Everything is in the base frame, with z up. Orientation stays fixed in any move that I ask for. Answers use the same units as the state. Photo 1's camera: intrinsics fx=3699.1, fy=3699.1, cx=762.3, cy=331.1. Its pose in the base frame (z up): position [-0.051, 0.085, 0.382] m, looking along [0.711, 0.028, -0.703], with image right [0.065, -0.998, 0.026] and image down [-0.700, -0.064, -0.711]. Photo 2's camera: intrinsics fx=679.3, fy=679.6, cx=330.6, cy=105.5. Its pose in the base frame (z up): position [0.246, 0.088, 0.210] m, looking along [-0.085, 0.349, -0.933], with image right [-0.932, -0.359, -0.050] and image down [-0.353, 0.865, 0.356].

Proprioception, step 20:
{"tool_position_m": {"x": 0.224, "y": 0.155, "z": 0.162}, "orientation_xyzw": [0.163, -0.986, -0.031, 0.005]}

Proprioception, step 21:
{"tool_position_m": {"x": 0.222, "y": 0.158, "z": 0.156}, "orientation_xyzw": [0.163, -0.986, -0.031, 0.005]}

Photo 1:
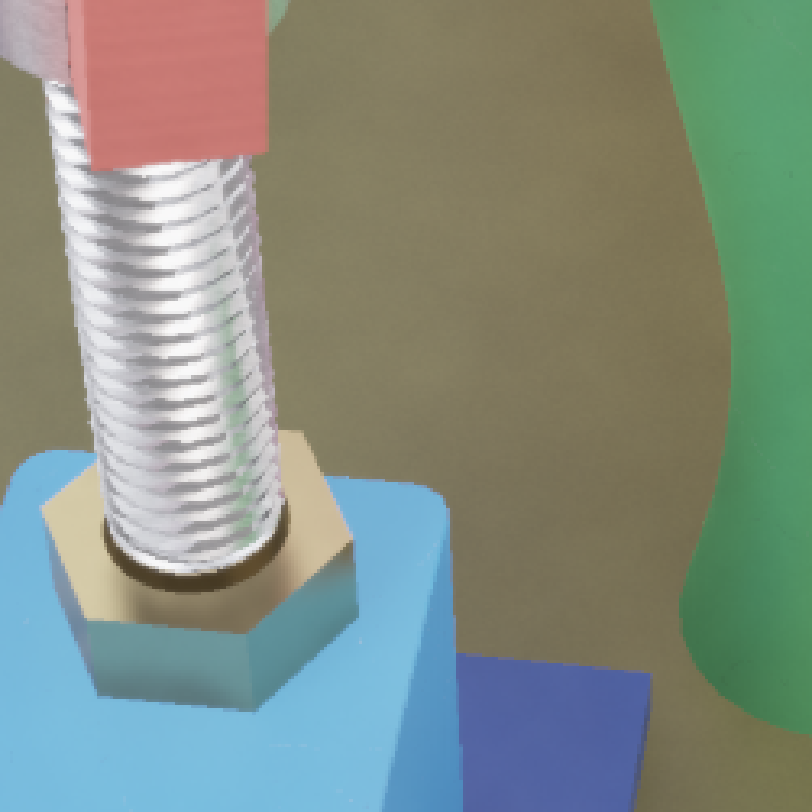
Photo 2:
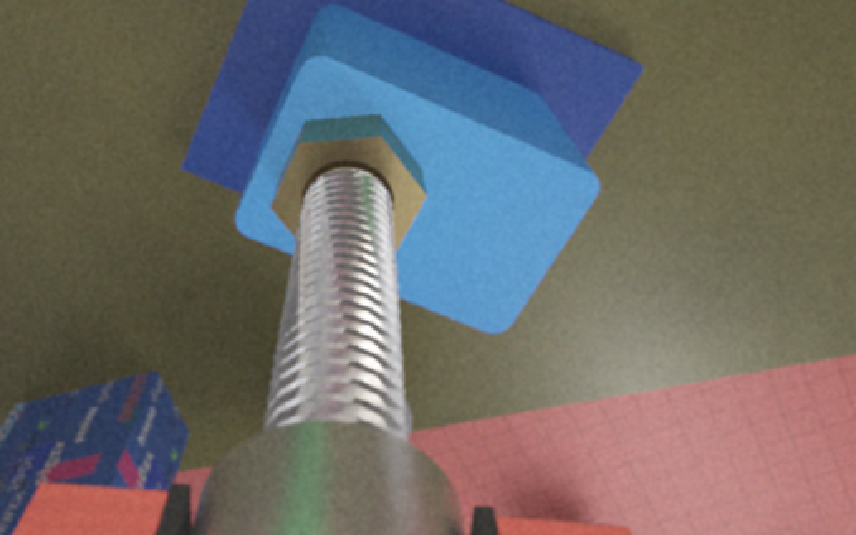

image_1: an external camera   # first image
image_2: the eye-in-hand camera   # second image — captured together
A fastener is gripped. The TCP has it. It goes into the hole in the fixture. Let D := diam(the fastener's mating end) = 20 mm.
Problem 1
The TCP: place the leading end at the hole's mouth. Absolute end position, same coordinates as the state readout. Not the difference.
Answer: {"x": 0.222, "y": 0.158, "z": 0.154}

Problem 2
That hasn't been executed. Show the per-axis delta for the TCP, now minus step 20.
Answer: {"x": -0.002, "y": 0.003, "z": -0.006}

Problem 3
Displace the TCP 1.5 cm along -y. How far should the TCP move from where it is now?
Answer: {"x": 0.000, "y": -0.015, "z": 0.000}
